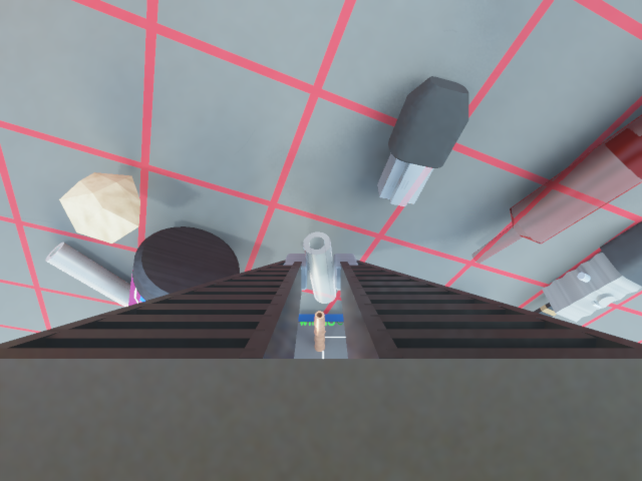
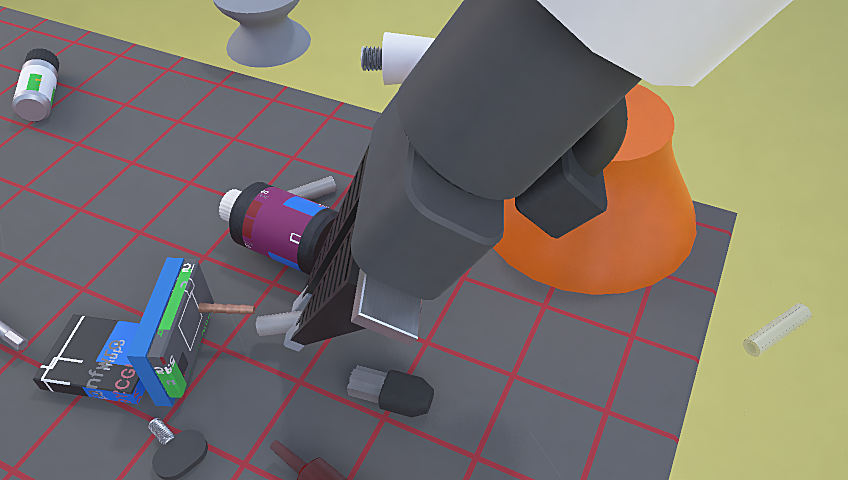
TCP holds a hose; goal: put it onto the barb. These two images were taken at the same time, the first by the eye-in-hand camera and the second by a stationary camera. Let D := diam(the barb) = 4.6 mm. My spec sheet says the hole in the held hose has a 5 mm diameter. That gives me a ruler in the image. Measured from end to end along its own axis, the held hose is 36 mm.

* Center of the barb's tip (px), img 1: [319, 315]
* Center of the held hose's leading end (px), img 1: [325, 293]
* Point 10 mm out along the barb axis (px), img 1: [319, 299]
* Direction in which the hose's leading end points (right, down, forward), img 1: [0.08, 0.58, 0.81]
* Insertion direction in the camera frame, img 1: [0.00, 0.71, 0.70]
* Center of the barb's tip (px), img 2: [254, 309]
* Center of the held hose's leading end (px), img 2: [259, 326]
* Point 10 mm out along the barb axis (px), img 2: [276, 310]
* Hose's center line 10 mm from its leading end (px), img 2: [280, 323]
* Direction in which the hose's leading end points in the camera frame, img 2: [-0.98, 0.14, 0.13]
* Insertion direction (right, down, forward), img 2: [-1.00, -0.03, 0.06]
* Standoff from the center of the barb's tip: 1 mm
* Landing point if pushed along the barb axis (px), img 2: [257, 326]
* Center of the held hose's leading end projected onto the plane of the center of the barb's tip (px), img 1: [325, 295]
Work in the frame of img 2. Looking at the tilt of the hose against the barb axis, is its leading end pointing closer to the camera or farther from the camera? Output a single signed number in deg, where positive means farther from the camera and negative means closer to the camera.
5.2
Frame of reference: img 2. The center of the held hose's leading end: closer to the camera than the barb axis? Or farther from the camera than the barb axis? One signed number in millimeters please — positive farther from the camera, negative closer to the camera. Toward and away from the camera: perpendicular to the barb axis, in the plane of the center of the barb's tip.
6
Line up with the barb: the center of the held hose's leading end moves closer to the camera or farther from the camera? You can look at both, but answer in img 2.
Closer
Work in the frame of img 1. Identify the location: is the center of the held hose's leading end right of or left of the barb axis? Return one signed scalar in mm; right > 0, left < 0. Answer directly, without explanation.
2
